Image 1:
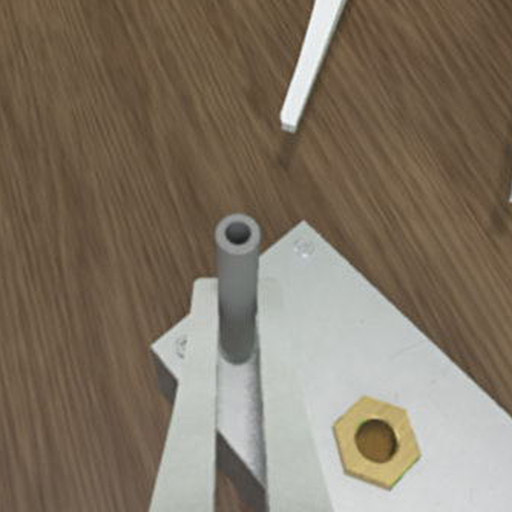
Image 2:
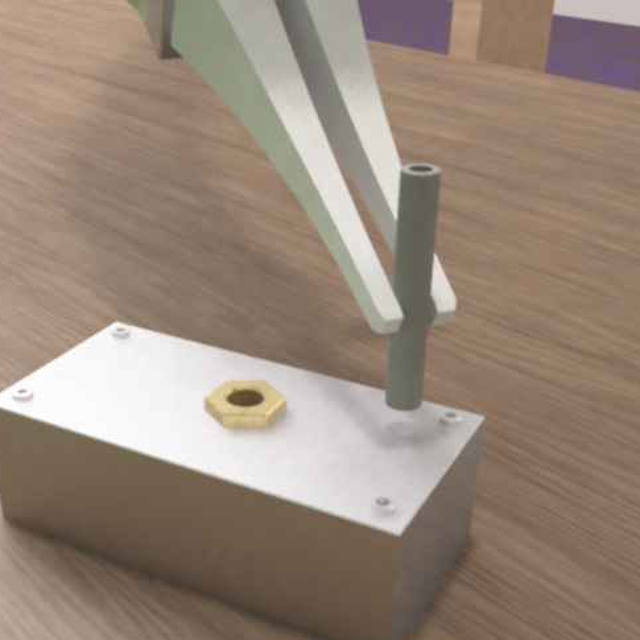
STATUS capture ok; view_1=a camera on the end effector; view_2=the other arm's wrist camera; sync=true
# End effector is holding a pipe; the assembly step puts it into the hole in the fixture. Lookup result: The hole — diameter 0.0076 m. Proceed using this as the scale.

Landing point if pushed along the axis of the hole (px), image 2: (402, 416)
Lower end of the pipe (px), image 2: (403, 402)
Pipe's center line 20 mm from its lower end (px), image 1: (237, 299)
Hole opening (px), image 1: (377, 438)
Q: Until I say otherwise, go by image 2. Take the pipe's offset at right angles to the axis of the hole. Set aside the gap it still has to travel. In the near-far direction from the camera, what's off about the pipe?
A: It's too near the camera.
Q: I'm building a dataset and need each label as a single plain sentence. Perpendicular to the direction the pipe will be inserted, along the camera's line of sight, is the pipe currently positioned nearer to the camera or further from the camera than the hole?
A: It is positioned nearer to the camera.
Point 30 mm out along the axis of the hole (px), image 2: (244, 256)
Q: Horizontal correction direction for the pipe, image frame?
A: left
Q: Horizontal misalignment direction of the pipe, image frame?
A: right
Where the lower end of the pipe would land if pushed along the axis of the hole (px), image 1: (237, 345)
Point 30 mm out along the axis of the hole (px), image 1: (402, 386)
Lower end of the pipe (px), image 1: (237, 339)
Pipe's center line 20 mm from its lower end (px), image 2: (410, 307)
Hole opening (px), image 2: (245, 396)
